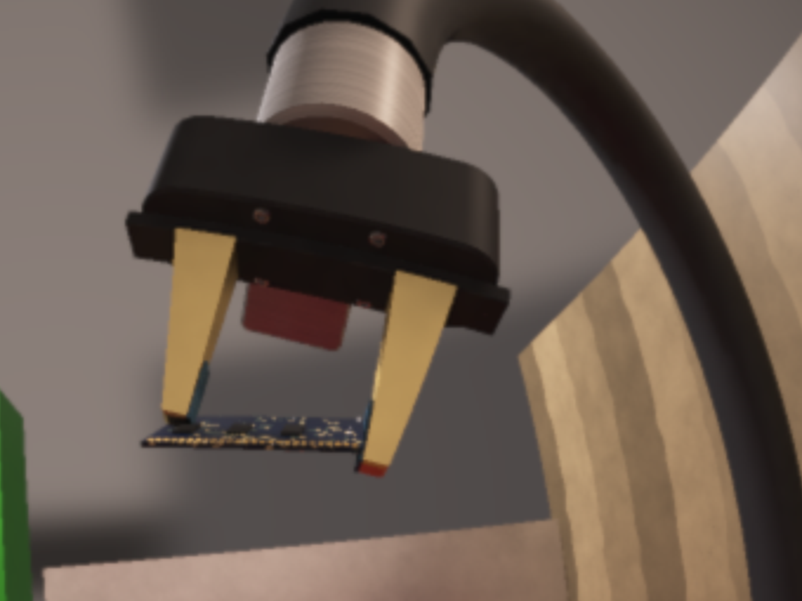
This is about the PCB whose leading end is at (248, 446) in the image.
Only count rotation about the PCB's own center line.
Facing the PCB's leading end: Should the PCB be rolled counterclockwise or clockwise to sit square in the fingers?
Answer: clockwise

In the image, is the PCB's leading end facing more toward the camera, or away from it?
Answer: toward
